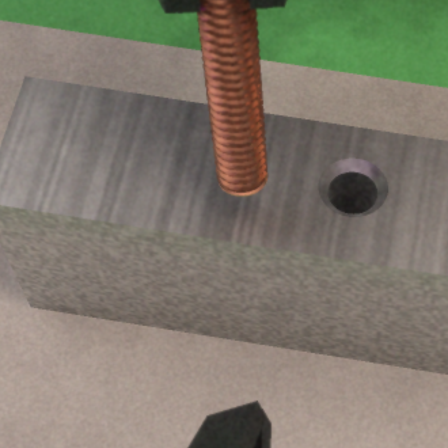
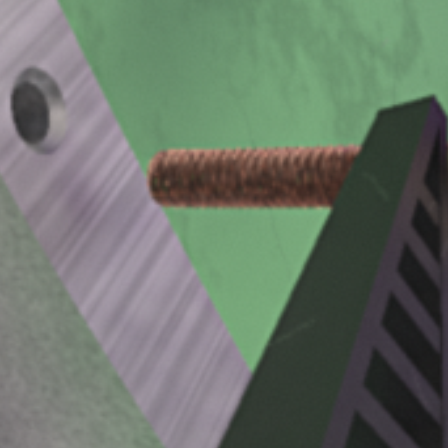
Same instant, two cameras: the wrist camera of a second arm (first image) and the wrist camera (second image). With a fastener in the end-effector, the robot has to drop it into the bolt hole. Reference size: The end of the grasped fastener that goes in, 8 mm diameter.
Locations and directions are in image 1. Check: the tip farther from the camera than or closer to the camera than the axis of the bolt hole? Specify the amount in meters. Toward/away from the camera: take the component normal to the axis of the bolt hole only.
0.0041 m closer

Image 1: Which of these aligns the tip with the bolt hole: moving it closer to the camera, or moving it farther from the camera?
Farther

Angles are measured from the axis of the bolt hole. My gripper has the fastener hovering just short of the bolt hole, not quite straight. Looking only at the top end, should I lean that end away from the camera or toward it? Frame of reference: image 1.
Toward the camera.

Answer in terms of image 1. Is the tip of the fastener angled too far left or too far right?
Too far right

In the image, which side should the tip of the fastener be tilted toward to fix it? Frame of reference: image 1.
Left
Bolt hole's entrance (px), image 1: (353, 187)
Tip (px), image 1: (242, 178)
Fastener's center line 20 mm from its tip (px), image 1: (233, 79)
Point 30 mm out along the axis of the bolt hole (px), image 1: (365, 65)
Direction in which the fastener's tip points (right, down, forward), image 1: [0.00, 0.55, 0.84]
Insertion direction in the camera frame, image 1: [-0.03, 0.42, 0.91]
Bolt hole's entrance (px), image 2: (39, 110)
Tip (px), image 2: (163, 178)
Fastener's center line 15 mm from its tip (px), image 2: (254, 178)
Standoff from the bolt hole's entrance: 0.0079 m
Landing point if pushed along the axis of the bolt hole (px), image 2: (116, 186)
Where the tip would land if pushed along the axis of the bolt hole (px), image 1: (244, 206)

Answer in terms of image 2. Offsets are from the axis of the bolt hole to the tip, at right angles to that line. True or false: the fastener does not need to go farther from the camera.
True

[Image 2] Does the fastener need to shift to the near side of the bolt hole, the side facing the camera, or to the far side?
near
